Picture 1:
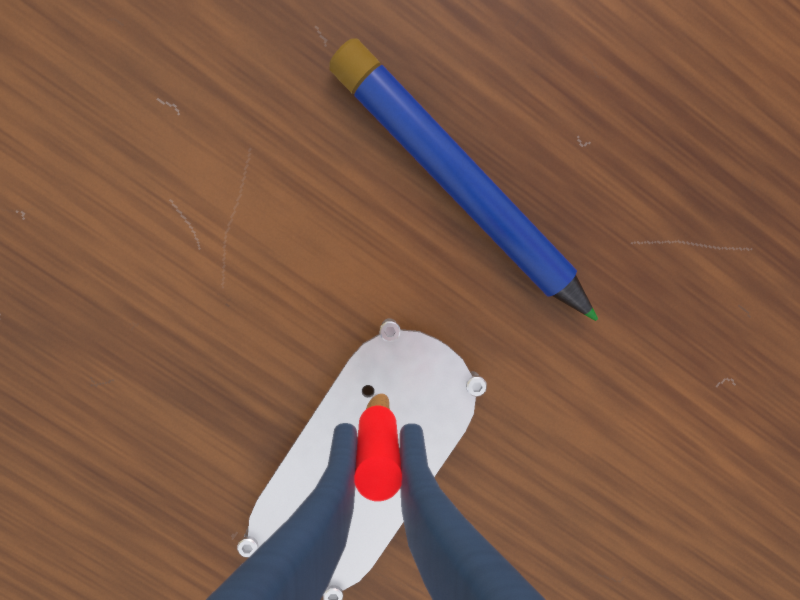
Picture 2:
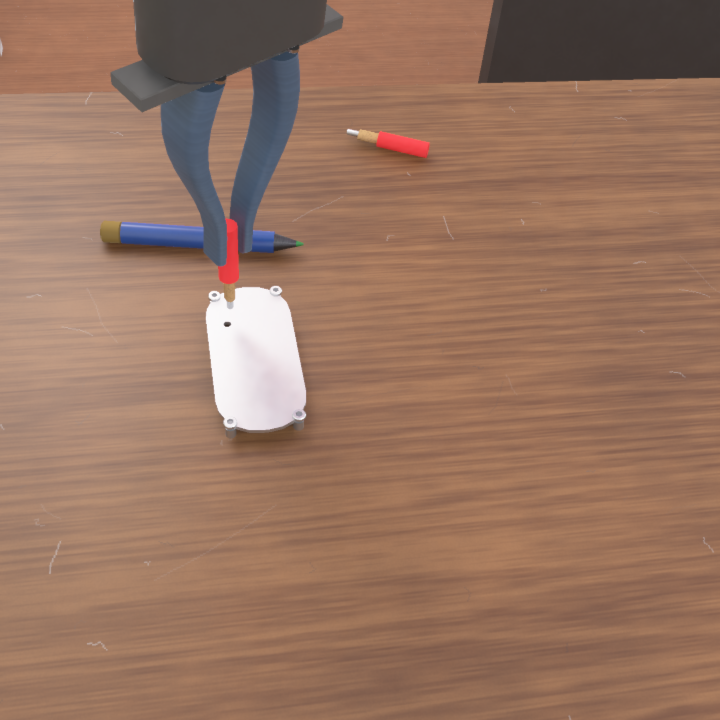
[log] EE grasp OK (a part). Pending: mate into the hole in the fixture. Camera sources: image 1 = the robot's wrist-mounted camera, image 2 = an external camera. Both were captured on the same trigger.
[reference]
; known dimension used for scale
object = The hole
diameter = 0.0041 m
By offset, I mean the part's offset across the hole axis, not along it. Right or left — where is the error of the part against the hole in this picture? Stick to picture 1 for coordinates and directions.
Right

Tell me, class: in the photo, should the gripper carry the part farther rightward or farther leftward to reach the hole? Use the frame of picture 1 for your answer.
It should carry it farther leftward.
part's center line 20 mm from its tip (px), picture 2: (228,278)

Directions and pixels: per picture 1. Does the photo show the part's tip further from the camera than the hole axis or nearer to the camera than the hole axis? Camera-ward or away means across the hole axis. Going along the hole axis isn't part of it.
nearer

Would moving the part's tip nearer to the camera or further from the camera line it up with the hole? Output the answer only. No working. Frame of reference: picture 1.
further
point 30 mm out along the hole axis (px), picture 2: (224,281)
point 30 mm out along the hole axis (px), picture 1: (366,424)
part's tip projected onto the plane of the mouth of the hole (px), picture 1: (377,389)
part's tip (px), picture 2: (230,307)
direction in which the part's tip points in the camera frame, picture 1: [-0.04, -0.14, 0.99]
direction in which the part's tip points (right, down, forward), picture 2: [-0.08, 0.65, 0.75]
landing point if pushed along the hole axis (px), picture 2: (231,320)
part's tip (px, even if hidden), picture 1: (377,399)
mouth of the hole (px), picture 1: (368,391)
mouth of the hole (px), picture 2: (227,324)
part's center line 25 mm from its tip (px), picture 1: (377,429)
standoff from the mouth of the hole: 10.0 mm
